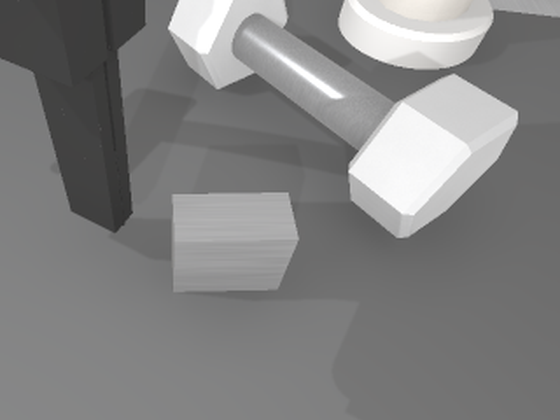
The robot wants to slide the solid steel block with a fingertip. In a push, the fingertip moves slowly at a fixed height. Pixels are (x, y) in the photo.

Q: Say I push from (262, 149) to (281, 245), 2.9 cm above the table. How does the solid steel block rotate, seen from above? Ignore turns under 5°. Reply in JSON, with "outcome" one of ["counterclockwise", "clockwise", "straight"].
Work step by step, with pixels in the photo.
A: In the photo, it goes mostly down.
The center of mass is at (227, 244). Projected to the push's height, it's at (231, 226).
The push's line passes right of the center of mass.
Pushing down, right of the center of mass, turns it clockwise.
Answer: {"outcome": "clockwise"}
